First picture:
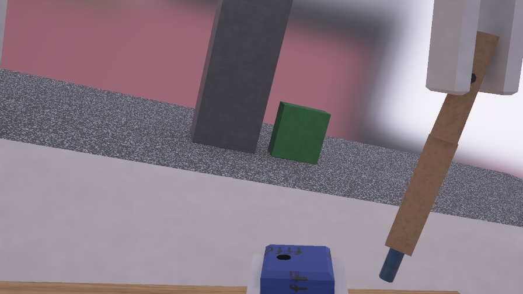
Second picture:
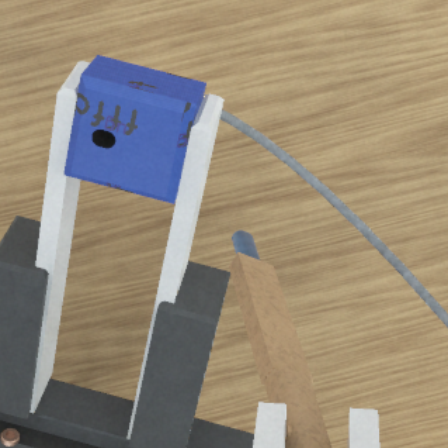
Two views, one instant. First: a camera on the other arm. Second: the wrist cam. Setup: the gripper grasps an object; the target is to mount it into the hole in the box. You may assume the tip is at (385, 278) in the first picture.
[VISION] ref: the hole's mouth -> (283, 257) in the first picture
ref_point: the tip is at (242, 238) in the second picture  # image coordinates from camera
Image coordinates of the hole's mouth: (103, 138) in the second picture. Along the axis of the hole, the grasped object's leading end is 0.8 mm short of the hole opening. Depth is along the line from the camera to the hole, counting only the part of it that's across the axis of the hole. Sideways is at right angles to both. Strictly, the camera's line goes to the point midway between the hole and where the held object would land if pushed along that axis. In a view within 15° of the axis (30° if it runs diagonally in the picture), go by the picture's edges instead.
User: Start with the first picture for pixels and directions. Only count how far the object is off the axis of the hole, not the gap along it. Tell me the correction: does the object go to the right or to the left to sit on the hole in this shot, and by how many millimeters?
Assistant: To the left, 34.8 millimeters

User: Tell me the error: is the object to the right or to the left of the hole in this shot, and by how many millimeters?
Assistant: To the right, 34.8 millimeters

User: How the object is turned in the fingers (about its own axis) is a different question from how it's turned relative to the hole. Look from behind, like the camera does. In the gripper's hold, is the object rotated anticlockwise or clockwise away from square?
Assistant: It's rotated clockwise by 29 degrees.

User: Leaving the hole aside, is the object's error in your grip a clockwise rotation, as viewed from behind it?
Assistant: Yes

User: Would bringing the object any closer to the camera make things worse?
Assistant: Yes

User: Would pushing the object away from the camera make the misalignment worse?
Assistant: No

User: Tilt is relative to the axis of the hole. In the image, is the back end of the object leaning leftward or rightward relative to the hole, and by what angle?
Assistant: Rightward, 17°

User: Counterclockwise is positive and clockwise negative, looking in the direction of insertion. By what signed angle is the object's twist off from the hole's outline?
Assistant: -16°

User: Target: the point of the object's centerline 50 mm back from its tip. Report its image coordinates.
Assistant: (444, 135)

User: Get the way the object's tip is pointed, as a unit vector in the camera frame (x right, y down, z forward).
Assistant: [-0.28, 0.93, 0.25]

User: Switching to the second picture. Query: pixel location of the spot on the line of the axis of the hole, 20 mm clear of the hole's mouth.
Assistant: (78, 176)

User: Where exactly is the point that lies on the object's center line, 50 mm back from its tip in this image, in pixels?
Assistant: (289, 387)

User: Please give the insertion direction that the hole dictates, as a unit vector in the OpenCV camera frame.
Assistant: [0.13, -0.37, 0.92]

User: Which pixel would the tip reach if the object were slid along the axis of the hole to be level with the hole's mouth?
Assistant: (242, 236)

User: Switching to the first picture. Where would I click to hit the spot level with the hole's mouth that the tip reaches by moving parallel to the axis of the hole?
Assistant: (385, 281)
